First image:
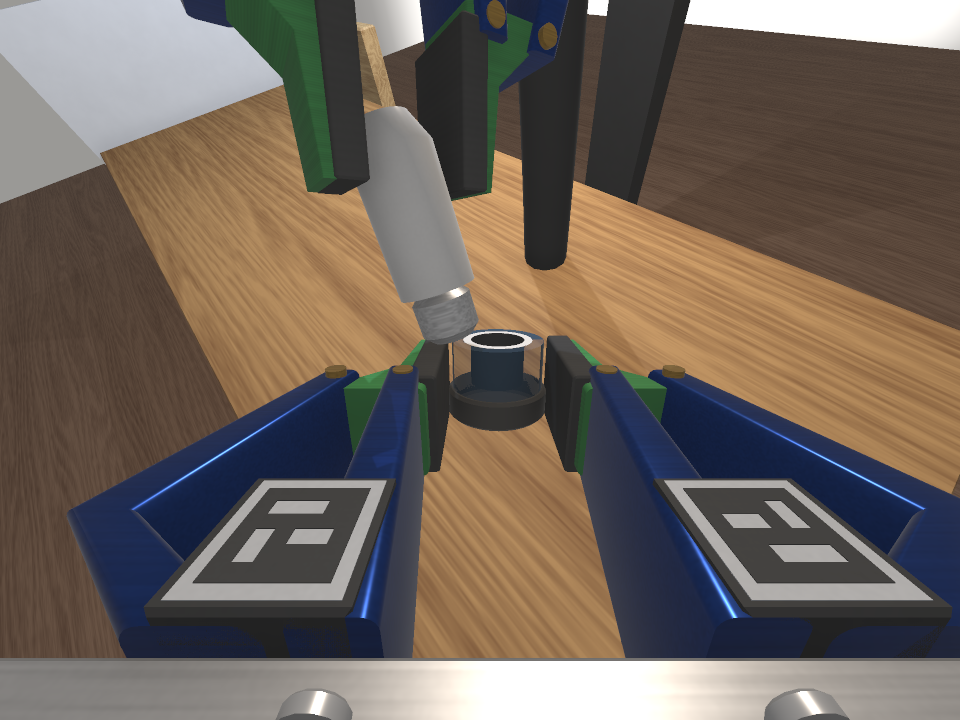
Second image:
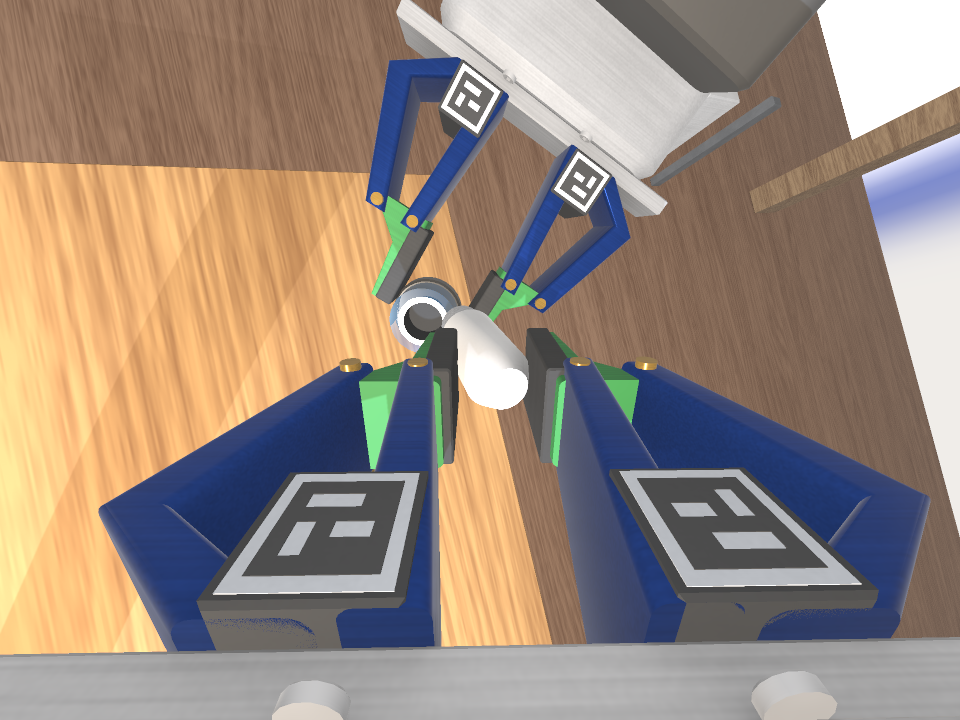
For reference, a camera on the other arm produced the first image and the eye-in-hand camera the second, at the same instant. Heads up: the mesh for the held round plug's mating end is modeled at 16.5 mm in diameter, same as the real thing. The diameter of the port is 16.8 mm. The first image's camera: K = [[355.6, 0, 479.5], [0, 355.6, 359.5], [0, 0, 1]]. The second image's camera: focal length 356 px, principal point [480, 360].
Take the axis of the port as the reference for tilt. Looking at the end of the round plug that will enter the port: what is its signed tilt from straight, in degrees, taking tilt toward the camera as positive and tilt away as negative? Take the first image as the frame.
-3°
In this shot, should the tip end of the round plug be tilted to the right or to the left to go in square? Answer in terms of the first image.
It should be tilted to the left.
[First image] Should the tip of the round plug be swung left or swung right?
It should be swung left.
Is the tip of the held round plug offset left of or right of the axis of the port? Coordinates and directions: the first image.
Left
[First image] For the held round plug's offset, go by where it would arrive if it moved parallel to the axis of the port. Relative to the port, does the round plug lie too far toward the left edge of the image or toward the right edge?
It lies too far toward the left edge.
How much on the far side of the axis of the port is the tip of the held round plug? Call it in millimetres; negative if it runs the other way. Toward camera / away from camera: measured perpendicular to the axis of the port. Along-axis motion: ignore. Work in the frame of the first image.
-9
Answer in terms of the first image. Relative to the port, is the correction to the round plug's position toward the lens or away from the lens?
Away from the lens
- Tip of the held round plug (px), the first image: [453, 335]
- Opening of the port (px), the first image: [497, 339]
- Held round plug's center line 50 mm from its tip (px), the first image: [387, 143]
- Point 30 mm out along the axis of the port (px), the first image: [499, 238]
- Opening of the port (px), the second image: [423, 322]
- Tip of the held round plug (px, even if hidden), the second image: [459, 322]
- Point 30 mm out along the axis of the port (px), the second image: [411, 344]
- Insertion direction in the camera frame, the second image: [-0.02, -0.36, 0.93]
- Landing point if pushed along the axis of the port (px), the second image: [460, 320]
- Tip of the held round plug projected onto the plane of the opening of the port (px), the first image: [454, 347]
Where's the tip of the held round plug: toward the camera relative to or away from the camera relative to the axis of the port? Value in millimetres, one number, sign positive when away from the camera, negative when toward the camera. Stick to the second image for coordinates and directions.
-6
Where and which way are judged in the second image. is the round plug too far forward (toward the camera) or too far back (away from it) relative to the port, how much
too far forward, 6 mm
